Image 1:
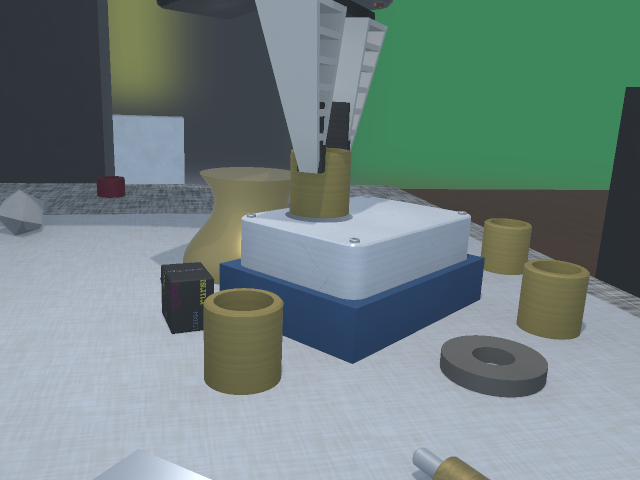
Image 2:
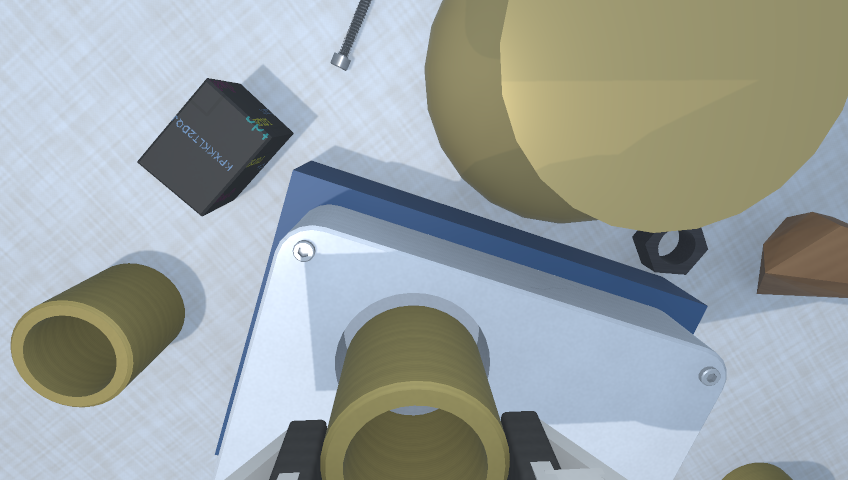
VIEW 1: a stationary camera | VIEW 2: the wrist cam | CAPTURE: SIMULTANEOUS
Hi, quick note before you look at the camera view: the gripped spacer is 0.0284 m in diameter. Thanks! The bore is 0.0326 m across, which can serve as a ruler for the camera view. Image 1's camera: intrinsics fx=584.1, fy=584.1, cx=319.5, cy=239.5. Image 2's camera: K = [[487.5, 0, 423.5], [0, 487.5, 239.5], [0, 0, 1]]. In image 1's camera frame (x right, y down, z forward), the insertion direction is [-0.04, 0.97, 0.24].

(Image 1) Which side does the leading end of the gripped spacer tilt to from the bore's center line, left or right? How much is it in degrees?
right, 1 degree
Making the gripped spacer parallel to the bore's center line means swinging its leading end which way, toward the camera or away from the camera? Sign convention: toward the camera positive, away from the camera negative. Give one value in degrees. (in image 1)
0
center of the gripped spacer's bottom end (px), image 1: (319, 212)
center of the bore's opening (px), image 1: (319, 215)
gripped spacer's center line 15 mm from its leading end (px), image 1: (320, 181)
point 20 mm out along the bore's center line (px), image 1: (320, 173)
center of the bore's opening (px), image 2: (412, 365)
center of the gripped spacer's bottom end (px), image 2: (413, 369)
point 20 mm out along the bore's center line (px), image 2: (414, 424)
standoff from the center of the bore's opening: 1.6 mm
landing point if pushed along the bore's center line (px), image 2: (412, 365)
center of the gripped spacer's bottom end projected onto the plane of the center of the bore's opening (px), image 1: (319, 215)
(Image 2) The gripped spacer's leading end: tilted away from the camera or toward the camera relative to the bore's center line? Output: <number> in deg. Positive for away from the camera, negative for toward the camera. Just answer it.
1
